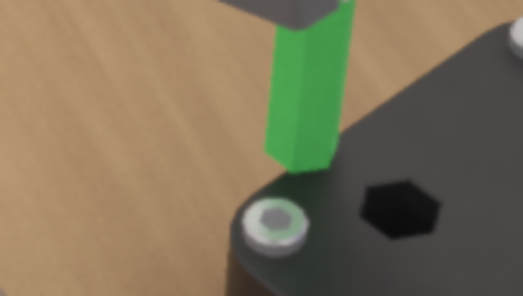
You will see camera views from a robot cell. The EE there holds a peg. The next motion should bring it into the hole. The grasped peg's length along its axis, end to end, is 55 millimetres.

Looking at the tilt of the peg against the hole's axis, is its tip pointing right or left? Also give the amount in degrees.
0°

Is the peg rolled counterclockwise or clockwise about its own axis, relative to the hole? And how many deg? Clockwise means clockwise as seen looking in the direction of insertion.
1° clockwise

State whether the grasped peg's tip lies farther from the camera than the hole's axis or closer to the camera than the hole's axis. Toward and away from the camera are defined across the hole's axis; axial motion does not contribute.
Farther

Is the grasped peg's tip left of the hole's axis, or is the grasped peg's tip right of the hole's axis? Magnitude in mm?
11.1 mm left

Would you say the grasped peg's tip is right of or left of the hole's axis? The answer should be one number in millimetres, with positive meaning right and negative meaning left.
-11.1

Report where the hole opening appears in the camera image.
(400, 207)

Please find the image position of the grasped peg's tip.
(300, 148)

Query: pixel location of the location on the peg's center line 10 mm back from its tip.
(308, 80)

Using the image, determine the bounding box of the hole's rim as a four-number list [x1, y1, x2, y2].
[360, 178, 439, 237]

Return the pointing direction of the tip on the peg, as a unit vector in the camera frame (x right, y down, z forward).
[-0.08, 0.74, 0.67]

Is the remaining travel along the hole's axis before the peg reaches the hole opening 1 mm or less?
Yes

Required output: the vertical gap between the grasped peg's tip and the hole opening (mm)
0.2

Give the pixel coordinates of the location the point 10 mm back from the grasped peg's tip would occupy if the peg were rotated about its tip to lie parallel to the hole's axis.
(308, 80)

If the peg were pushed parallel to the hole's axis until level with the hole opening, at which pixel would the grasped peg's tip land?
(300, 149)

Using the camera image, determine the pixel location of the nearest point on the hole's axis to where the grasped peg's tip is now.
(400, 206)
